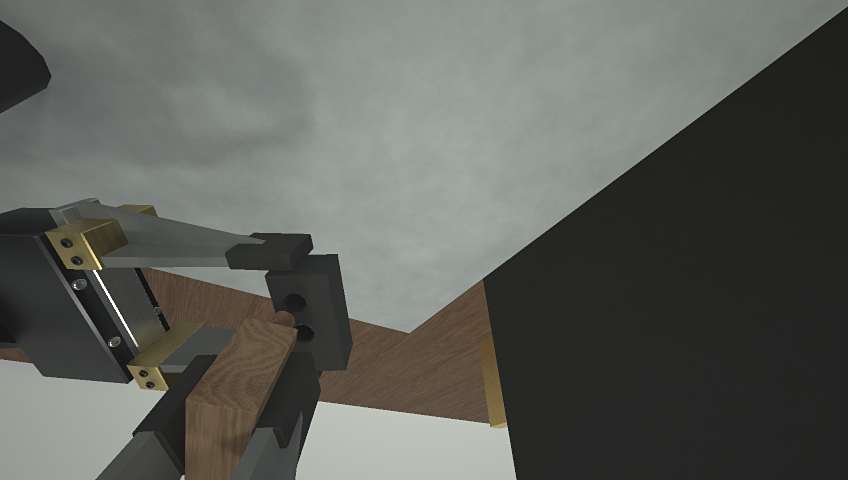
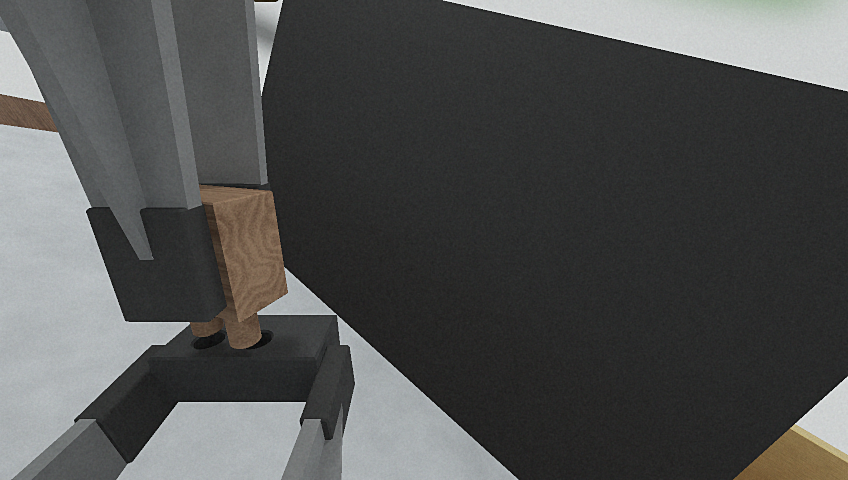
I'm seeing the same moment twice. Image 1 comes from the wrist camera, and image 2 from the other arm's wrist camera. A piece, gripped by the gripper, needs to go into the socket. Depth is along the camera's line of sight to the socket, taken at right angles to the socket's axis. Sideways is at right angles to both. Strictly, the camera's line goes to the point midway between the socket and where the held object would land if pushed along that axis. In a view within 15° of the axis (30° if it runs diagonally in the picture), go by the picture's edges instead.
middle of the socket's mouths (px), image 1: (298, 319)
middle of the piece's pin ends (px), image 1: (282, 333)
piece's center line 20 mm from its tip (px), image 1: (260, 373)
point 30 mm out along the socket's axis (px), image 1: (267, 378)
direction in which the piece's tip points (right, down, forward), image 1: [-0.02, -0.44, 0.90]
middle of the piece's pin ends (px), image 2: (227, 335)
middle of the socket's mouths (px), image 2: (233, 339)
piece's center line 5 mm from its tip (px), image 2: (224, 322)
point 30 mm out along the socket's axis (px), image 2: (213, 258)
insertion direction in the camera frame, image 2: [0.00, 0.94, 0.34]
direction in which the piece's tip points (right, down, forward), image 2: [0.00, 0.94, 0.33]
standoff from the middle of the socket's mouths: 5.6 mm
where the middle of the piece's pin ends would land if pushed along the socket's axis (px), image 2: (230, 349)
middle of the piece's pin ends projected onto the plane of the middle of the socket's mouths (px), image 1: (287, 324)
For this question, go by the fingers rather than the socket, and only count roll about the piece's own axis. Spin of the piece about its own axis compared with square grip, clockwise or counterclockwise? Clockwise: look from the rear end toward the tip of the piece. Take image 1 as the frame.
clockwise
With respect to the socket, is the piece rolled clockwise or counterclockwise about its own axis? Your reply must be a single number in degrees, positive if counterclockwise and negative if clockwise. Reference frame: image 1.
-20.5
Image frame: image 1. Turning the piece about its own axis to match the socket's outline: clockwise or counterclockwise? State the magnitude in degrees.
20.5° counterclockwise
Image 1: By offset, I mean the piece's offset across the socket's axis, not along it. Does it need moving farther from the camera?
No.
